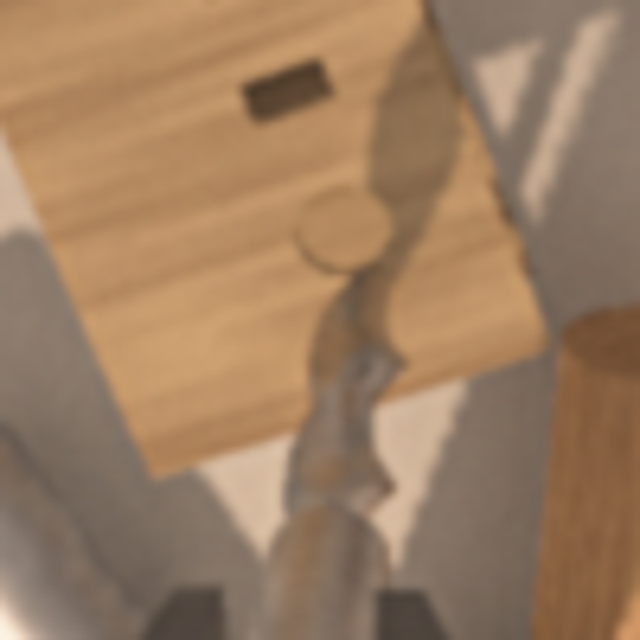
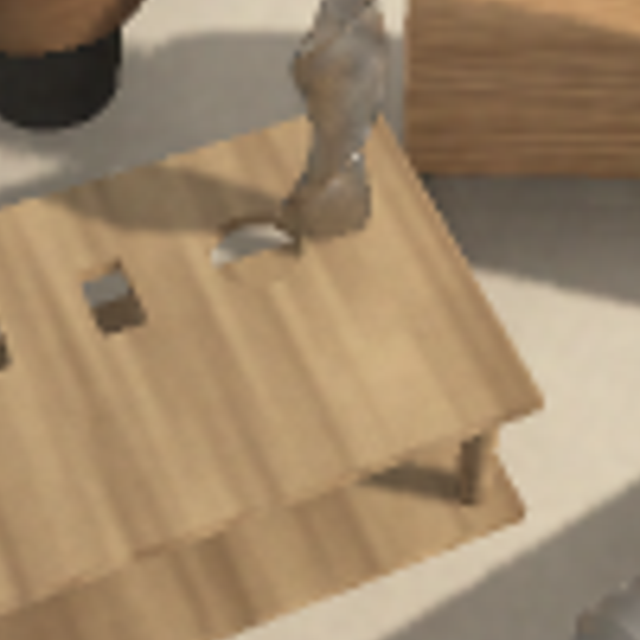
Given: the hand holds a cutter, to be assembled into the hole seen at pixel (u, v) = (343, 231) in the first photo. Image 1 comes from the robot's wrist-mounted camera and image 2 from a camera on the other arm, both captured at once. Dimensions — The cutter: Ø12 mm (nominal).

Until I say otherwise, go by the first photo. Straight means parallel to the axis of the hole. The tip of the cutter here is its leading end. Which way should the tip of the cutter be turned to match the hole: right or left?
Left
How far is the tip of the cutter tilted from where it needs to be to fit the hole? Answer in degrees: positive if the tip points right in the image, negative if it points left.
+4°
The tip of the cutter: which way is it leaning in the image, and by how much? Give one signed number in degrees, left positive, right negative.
-4°
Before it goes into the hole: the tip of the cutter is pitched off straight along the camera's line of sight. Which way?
Toward the lens
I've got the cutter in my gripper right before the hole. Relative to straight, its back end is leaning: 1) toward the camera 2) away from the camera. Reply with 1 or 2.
2
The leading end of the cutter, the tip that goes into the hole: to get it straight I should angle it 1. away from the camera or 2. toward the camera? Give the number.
1
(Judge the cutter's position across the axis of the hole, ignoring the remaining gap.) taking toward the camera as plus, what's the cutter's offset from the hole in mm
-9.0 mm
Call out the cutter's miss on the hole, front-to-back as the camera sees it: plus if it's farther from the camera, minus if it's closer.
+9.0 mm
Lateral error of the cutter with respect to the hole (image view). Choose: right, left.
Right
